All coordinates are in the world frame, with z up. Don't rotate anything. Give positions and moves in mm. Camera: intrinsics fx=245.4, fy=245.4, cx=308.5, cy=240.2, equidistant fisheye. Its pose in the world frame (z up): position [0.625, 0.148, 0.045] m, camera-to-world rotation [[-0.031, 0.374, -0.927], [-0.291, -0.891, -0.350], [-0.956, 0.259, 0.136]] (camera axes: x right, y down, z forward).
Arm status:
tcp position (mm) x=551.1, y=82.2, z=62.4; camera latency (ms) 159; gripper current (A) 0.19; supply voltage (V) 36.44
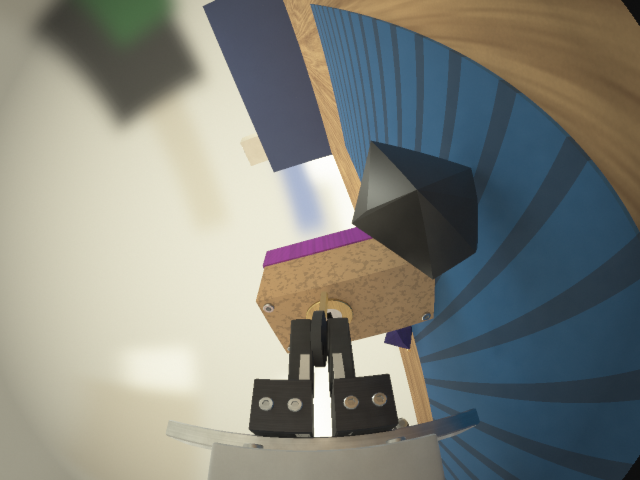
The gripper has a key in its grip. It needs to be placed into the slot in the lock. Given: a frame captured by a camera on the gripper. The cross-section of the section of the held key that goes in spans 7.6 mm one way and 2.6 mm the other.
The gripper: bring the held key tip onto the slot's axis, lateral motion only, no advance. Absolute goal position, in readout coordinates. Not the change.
x=549.1, y=64.3, z=64.4
